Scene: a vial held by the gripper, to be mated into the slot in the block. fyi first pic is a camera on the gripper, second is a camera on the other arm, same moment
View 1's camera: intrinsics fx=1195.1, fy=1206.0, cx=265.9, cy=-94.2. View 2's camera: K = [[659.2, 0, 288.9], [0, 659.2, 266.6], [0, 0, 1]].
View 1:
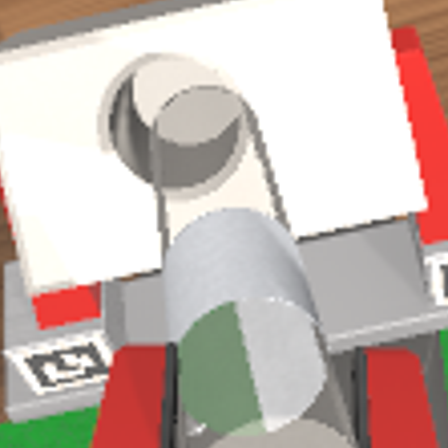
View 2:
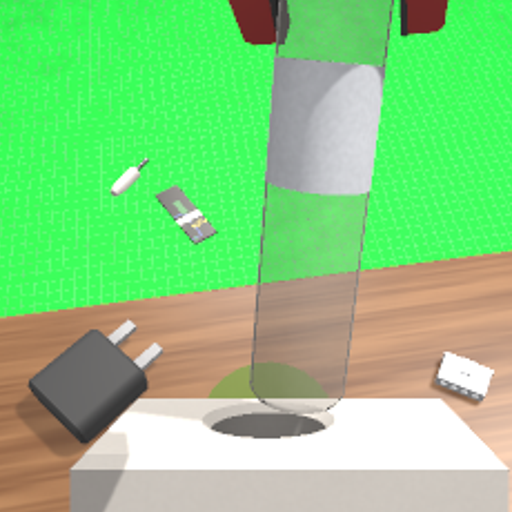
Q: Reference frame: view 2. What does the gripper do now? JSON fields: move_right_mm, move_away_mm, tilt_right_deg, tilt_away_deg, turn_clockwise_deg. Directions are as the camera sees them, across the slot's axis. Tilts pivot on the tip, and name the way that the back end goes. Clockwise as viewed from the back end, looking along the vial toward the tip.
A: {"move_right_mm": -4.0, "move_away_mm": 1.1, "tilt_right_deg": -5, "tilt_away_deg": 16, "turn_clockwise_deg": 0}
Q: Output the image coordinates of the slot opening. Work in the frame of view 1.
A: (173, 125)
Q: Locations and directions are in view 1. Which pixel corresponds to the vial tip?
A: (204, 134)
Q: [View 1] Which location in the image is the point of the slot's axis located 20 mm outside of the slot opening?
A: (158, 163)
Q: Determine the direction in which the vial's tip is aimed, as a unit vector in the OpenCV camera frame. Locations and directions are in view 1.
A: [-0.14, -0.26, 0.96]
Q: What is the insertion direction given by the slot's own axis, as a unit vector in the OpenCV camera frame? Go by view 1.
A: [0.00, -0.02, 1.00]
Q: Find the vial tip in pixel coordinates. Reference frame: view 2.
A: (296, 391)
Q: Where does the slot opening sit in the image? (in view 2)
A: (268, 418)
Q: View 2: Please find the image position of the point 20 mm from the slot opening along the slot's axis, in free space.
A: (268, 280)
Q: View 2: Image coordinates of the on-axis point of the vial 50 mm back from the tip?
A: (334, 18)
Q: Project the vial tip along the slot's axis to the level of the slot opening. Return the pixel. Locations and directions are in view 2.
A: (296, 420)
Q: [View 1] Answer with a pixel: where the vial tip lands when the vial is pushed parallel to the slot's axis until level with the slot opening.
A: (206, 127)
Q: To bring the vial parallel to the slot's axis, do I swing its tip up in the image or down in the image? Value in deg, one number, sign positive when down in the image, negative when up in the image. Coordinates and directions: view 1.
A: 14
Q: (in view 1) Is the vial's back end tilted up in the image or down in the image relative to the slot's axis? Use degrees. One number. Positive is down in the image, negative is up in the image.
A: 14
